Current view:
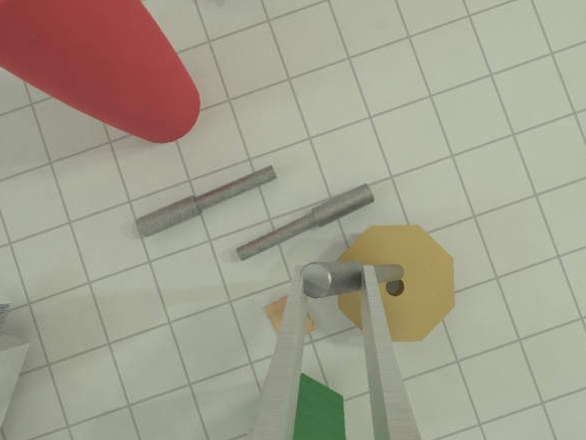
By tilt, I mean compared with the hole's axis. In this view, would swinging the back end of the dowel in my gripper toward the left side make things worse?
Yes
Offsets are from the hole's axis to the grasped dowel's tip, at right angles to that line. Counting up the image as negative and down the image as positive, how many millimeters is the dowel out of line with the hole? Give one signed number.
-6.8 mm
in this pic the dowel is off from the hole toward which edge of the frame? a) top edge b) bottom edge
a
